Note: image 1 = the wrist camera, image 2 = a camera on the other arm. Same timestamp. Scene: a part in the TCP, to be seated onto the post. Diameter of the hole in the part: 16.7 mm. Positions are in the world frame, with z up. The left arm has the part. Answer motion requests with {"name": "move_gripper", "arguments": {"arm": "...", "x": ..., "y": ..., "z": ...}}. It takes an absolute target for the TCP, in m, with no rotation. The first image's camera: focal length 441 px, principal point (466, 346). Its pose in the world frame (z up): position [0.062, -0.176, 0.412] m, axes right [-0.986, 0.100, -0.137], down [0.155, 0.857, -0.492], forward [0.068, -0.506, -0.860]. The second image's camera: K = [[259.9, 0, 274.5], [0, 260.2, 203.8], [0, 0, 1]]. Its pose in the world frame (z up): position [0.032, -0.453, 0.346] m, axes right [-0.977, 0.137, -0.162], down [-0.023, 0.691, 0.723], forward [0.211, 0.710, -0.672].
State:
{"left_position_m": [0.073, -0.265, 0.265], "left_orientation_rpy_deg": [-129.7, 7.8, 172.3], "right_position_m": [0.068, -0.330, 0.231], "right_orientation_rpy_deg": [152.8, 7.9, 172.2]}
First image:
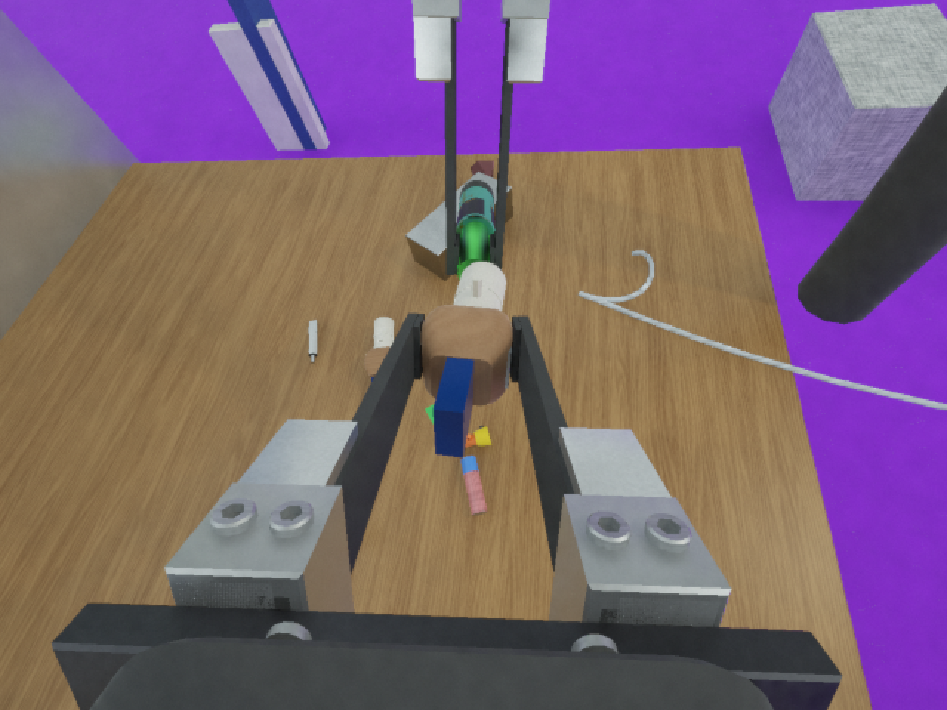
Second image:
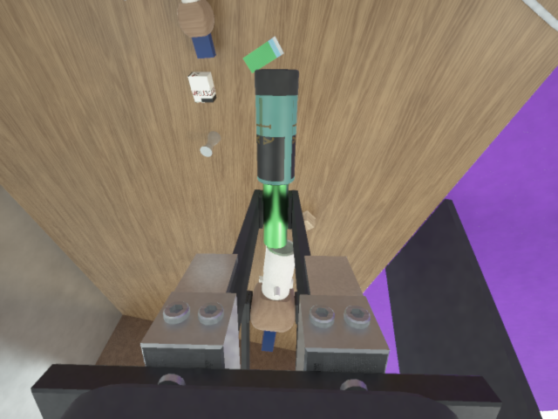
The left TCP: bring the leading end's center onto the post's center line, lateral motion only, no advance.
{"name": "move_gripper", "arguments": {"arm": "left", "x": 0.077, "y": -0.266, "z": 0.267}}
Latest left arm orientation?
[-129.7, 7.8, 172.3]
